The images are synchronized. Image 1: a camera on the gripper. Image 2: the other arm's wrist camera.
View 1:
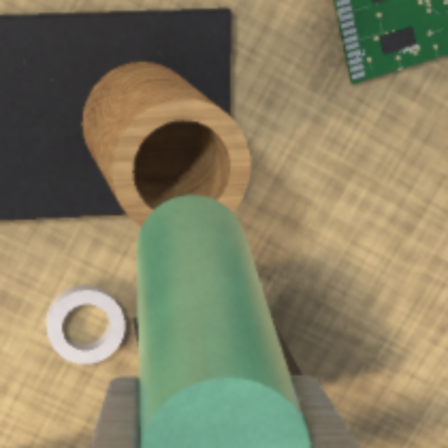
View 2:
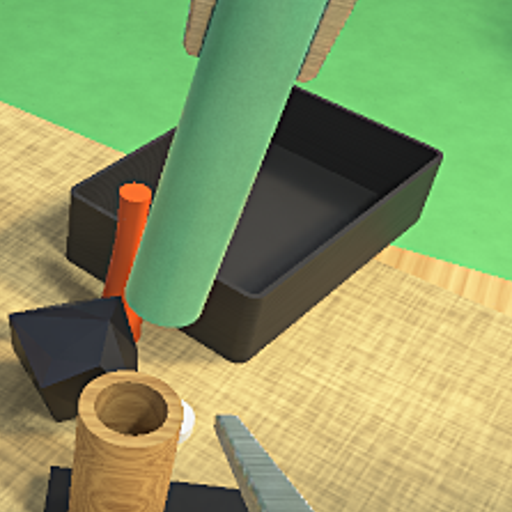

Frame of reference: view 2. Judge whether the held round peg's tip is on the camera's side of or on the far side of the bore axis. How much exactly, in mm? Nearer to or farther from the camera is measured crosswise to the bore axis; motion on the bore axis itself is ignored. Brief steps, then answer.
View 2: tip at [163, 300], bore at [131, 407]
View 1: tip at [191, 248], bore at [181, 169]
Let g be the gap along the axis, d the offset away from view 2's camera, and s the offset to the right in view 2
s ≈ 4.1 mm
In view 2 it looks 30.8 mm out along the axis: 0.69 g + 0.72 d - 0.01 s = 30.8
In view 1 it looks -8.7 mm across the axis (right is positive): -0.68 d - 0.73 s = -8.7
Solving: g = 35.9 mm, d = 8.4 mm
Answer: far side, 8.4 mm

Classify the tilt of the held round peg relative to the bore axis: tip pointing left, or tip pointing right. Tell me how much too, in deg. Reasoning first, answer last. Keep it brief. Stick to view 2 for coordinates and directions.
Tip at [163, 300]
50 mm back along its center line: [219, 144]
If it were straight, that would be at [190, 140]
The difference has a component of 29.5 px right
At about 4.22 px/mm, that's 29.5 / 4.22 = 7.0 mm
Its back end leans asin(7.0 / 50) = 8° that way, so its tip points left
Answer: left, 8°

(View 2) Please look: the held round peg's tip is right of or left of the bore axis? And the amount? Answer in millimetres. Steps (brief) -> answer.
Tip at [163, 300], bore at [131, 407]
Gap along the axis ≈ 35.9 mm
Pushed straight in, it lands at [147, 390]
Its miss has a component of 13.6 px right
Scale that way ≈ 3.34 px/mm
Offset = 13.6 / 3.34 = 4.1 mm
Answer: right, 4.1 mm
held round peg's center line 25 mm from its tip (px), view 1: [197, 287]
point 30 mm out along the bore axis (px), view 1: [208, 200]
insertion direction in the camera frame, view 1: [-0.14, -0.35, 0.93]
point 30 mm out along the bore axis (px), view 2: [142, 333]
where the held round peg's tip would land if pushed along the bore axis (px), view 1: [162, 206]
